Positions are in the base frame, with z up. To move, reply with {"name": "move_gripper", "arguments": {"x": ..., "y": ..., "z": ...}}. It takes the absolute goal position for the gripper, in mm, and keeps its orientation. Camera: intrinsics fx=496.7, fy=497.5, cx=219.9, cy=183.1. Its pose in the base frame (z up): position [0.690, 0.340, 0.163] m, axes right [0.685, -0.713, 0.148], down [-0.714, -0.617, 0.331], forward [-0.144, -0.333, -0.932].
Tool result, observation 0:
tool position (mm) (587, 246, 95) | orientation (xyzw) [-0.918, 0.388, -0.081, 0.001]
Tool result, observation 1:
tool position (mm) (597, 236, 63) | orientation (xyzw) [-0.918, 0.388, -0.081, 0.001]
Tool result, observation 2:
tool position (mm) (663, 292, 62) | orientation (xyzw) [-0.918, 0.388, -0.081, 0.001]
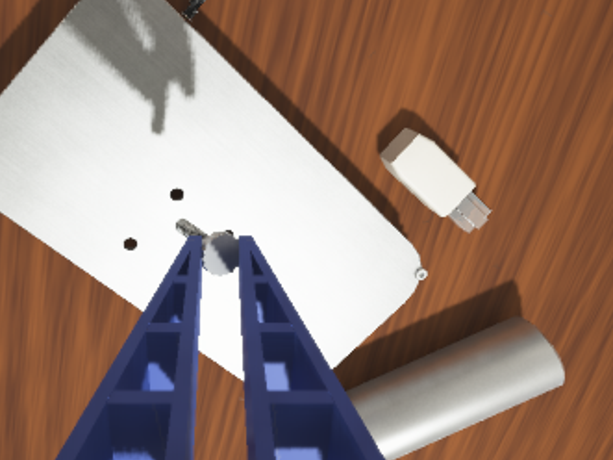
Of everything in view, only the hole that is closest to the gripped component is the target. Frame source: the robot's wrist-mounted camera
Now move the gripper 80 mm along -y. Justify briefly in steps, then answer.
Now at (663, 292, 62)
Move by (0, -80, 0)
x: 663 + 0 = 663
y: 292 - 80 = 212
z: 62 + 0 = 62
Final answer: {"name": "move_gripper", "arguments": {"x": 663, "y": 212, "z": 62}}

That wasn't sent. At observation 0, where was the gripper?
(587, 246, 95)

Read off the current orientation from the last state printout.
[-0.918, 0.388, -0.081, 0.001]
